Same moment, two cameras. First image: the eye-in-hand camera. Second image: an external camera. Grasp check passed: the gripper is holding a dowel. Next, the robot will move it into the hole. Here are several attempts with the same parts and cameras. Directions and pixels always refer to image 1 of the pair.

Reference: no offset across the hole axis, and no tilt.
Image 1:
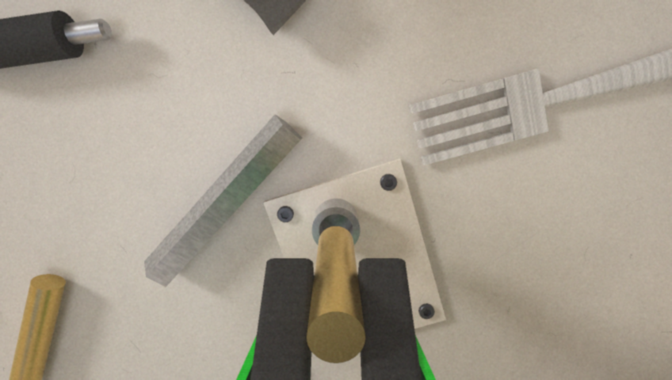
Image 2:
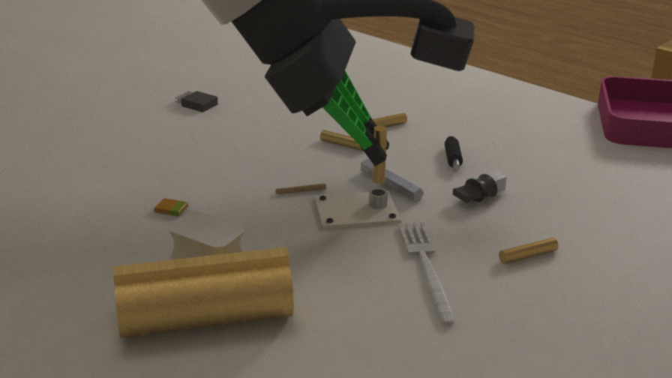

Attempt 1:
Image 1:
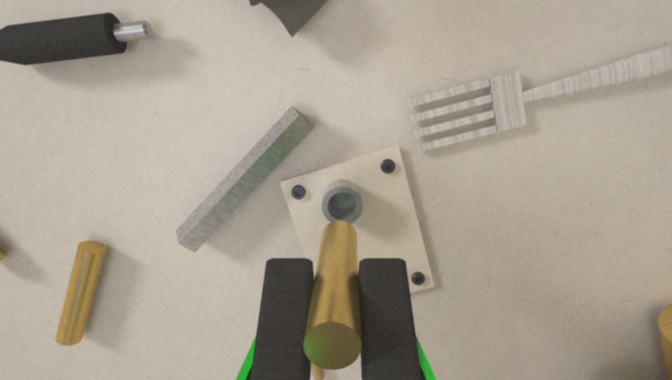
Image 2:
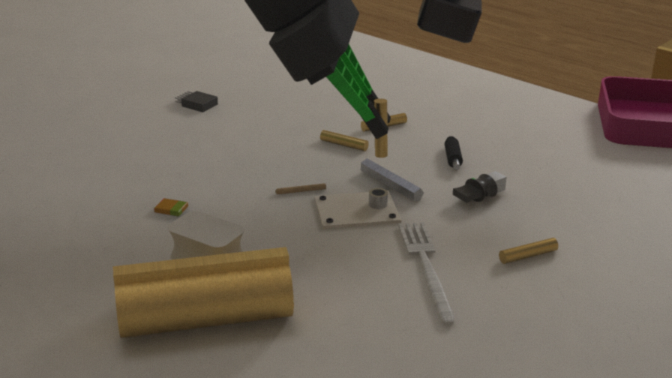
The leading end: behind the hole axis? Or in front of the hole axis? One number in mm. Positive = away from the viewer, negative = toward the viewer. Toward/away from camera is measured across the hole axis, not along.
-1.1
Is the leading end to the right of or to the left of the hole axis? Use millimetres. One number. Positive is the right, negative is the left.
-1.2
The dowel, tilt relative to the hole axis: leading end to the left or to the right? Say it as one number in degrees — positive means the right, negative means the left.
2
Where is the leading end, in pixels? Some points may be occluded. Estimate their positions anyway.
(339, 236)
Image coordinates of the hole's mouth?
(342, 206)
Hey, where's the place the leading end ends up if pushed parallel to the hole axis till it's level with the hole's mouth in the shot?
(338, 203)
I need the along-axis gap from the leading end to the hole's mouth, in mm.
30.1 mm

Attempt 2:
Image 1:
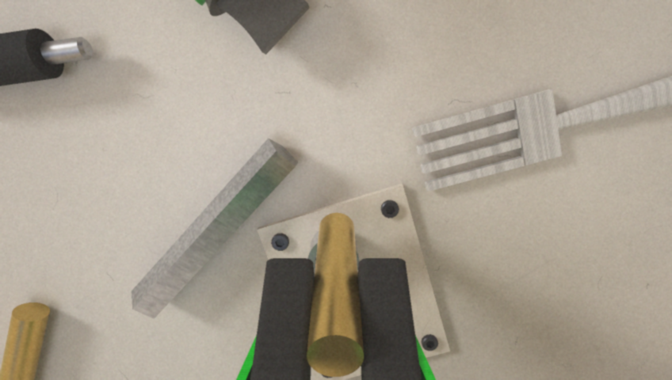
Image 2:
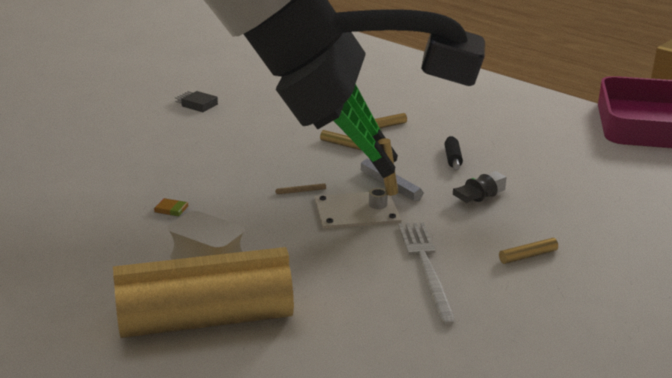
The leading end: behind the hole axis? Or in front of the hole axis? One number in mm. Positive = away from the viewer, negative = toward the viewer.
-10.2
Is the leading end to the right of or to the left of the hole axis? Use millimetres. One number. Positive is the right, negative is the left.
0.7
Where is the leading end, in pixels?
(336, 228)
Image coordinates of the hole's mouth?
(333, 262)
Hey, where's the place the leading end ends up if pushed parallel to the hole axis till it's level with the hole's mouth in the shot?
(336, 226)
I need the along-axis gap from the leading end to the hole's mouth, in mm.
1.3 mm

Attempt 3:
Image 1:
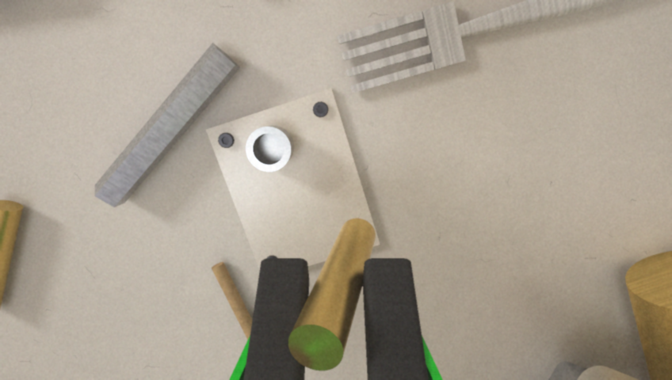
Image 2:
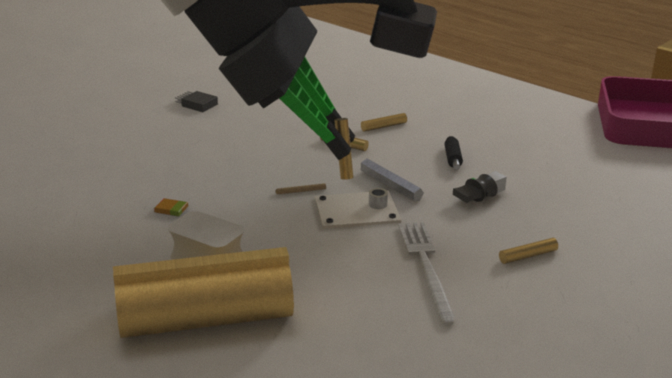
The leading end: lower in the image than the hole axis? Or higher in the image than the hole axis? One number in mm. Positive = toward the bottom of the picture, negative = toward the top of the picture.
19.9
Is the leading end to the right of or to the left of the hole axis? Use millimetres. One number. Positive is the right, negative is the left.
27.0
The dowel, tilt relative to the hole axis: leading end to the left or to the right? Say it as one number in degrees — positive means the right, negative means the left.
13
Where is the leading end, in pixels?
(358, 234)
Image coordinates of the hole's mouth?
(268, 149)
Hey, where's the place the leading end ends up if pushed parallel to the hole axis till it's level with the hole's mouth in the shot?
(353, 210)
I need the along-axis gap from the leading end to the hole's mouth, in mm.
24.6 mm

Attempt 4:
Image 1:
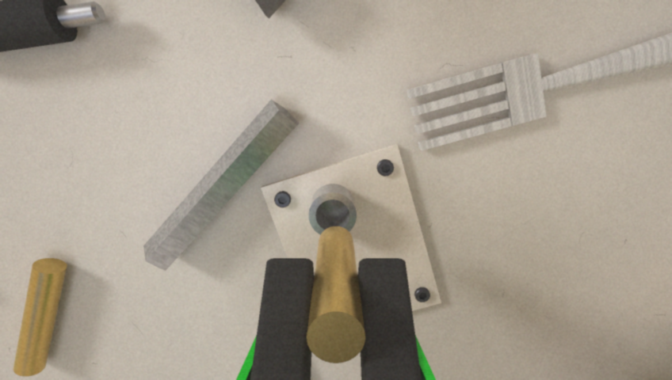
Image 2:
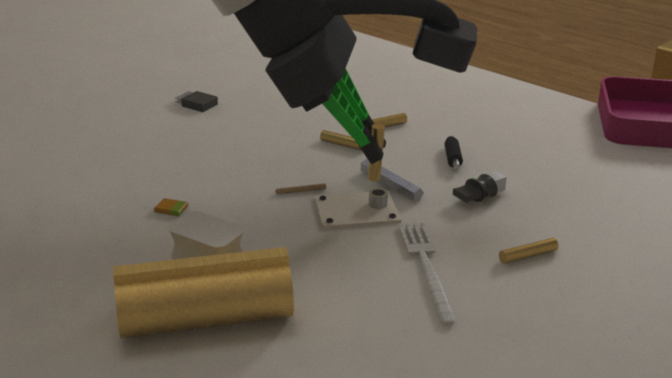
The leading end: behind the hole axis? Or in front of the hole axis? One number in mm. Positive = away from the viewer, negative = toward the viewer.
3.3
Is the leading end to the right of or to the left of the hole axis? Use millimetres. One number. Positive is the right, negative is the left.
1.1
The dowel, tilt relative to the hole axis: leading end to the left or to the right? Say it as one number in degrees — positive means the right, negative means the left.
0
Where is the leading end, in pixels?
(335, 242)
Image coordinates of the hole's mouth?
(332, 215)
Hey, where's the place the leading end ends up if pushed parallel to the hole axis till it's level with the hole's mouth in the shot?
(336, 226)
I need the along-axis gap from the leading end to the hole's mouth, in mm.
12.0 mm
